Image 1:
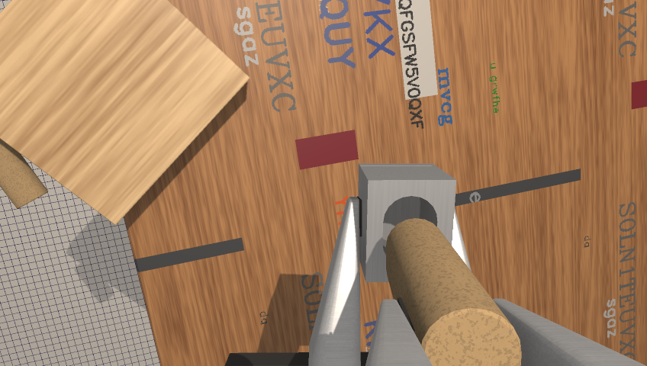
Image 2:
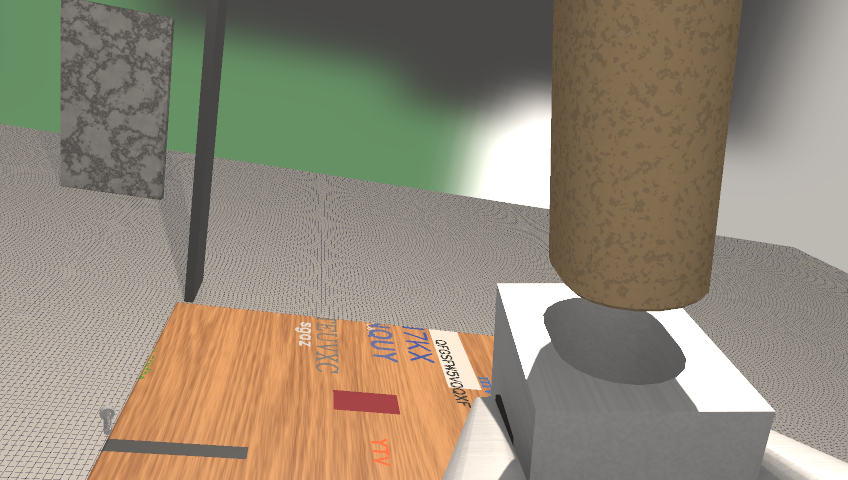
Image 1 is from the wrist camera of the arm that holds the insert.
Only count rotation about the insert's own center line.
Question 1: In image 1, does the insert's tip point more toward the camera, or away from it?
away
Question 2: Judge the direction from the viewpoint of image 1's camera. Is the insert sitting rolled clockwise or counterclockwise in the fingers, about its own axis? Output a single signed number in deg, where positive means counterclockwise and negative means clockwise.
2
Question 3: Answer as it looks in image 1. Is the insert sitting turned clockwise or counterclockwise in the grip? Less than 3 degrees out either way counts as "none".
none
